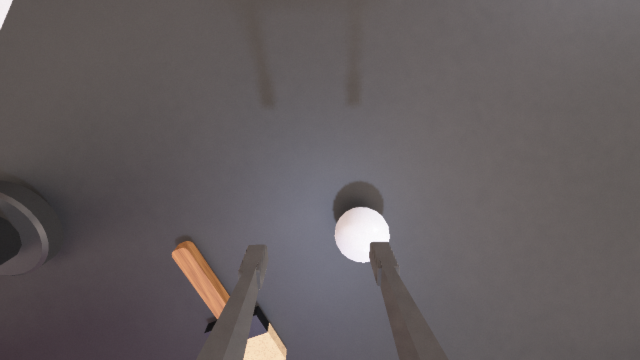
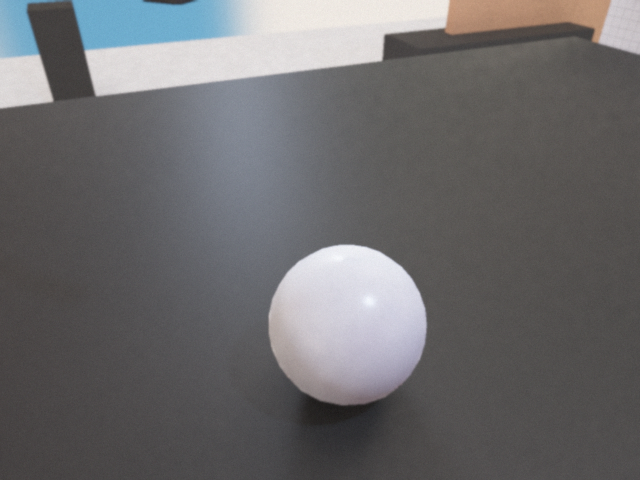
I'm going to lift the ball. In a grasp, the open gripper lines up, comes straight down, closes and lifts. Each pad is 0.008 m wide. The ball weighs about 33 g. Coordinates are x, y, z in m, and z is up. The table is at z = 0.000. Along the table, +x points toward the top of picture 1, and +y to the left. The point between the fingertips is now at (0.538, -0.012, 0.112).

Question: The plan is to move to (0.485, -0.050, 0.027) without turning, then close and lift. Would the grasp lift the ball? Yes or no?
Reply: Yes

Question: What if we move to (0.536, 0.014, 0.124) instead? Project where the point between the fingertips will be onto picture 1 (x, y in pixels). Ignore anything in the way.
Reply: (268, 270)

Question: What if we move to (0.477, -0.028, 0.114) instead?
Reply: (345, 338)

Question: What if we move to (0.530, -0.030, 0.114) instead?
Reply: (351, 265)

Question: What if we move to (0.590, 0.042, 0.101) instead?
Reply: (213, 153)

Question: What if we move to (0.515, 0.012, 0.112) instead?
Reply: (277, 286)

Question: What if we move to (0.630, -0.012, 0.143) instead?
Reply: (319, 71)

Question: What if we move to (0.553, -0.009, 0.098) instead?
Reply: (313, 215)

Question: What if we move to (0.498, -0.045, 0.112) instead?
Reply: (375, 308)
